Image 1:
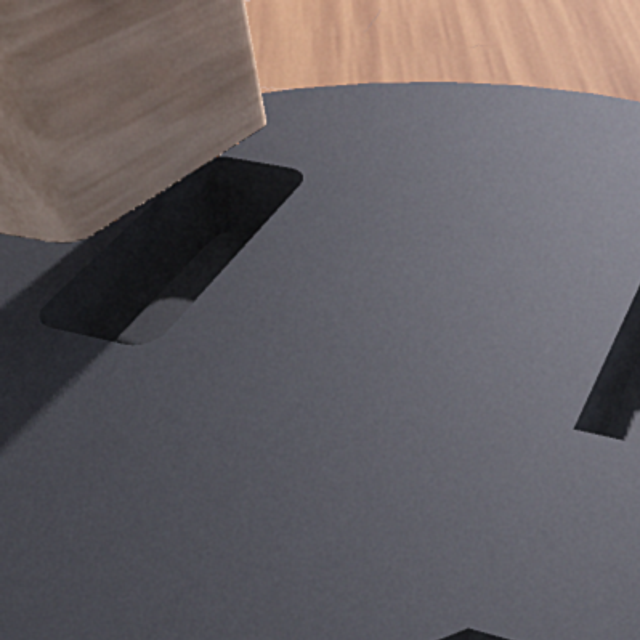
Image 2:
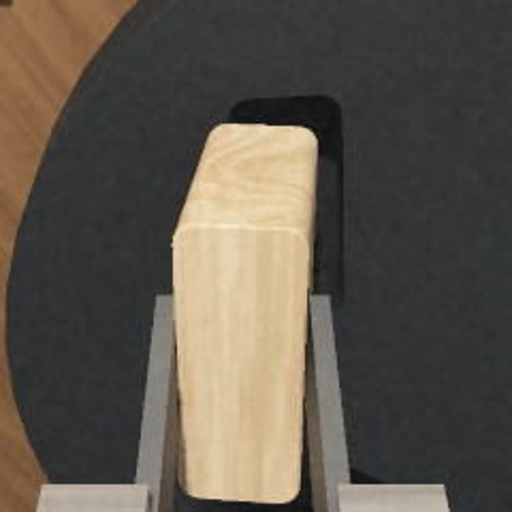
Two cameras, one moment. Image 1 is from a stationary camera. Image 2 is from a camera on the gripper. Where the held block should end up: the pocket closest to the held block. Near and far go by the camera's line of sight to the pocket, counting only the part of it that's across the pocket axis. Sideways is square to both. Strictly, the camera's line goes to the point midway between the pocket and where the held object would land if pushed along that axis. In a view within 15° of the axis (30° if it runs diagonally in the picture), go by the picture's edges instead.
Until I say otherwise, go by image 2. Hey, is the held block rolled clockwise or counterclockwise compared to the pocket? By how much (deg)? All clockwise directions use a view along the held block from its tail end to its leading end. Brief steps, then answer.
Across its leading end, its midline runs from x=211, y=247 to x=311, y=252
Matched to the pocket, that would run from x=211, y=250 to x=311, y=250
So it's rolled about 3° clockwise
So: Clockwise, 3°
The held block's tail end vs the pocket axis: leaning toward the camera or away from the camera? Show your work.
If it were straight, the held block would be seen about 34° from end-on
It's seen about 27° from end-on
Its tail end leans 34 - 27 = 7° toward the camera, so its leading end points away from the camera
So: Toward
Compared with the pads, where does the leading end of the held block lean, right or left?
Right
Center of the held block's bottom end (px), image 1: x=134, y=171
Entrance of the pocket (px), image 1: x=180, y=240
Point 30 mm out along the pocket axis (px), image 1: x=141, y=79
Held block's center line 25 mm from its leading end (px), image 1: x=97, y=20
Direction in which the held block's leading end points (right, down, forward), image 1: [0.06, 0.84, 0.54]
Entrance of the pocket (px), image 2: x=289, y=216
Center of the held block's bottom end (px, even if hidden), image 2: x=261, y=250
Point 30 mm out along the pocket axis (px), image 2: x=295, y=302
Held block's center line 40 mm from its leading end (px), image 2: x=241, y=360
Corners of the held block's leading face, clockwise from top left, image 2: x=210, y=124, x=316, y=128, x=307, y=363, x=212, y=358
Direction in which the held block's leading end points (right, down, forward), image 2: [0.09, -0.45, 0.89]
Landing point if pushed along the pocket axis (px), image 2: x=260, y=216
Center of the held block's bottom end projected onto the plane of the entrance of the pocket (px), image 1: x=151, y=234
